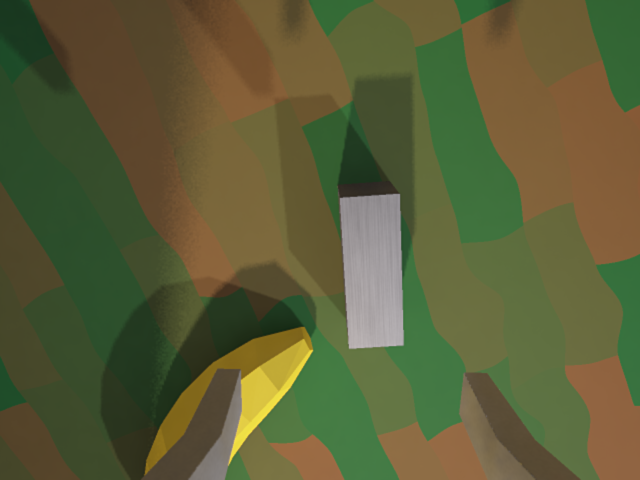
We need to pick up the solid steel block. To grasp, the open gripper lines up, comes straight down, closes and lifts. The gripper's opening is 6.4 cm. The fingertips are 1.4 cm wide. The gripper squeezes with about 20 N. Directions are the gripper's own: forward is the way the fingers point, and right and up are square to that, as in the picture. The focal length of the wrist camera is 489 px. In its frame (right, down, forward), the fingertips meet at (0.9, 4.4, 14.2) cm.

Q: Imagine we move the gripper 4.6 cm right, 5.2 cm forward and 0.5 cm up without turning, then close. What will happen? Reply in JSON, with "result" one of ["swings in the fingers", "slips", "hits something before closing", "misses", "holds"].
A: {"result": "hits something before closing"}

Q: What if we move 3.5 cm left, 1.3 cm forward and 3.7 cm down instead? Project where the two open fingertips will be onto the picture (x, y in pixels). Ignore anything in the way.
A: (147, 461) and (336, 464)

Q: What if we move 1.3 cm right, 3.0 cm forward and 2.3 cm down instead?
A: (292, 397) and (468, 400)
